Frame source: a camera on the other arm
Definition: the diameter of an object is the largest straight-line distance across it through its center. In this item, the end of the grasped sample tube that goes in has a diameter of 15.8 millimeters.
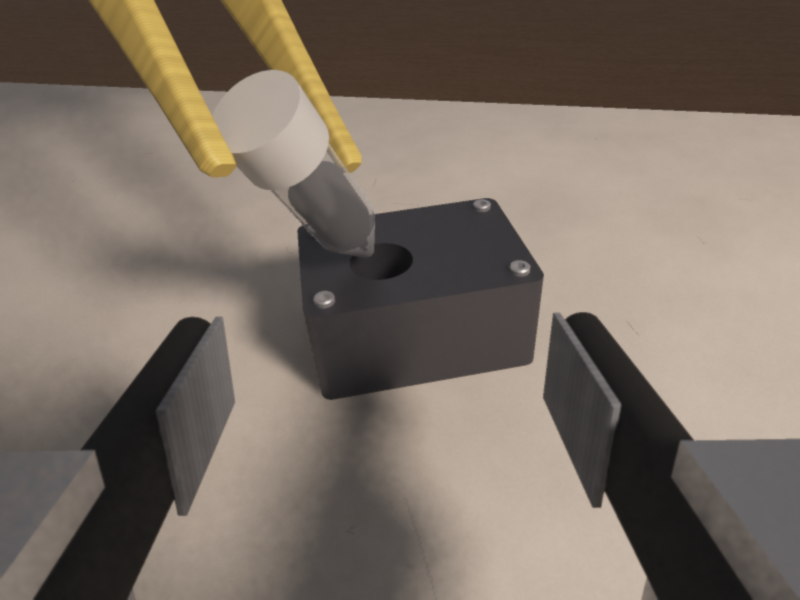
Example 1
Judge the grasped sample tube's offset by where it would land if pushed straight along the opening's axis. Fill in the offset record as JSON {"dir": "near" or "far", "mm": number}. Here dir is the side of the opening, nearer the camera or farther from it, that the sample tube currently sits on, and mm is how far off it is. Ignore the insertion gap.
{"dir": "far", "mm": 0.7}

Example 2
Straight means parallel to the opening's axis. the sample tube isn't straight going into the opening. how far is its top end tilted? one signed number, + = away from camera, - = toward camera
-24.2°

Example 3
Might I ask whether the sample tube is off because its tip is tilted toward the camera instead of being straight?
No

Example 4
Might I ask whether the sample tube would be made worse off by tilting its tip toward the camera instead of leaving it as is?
No

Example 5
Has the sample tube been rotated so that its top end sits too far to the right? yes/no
no

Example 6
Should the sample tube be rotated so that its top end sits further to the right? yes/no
yes

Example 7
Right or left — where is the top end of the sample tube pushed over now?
It is pushed over to the left.

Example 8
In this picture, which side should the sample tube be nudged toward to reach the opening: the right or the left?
It should be nudged toward the right.
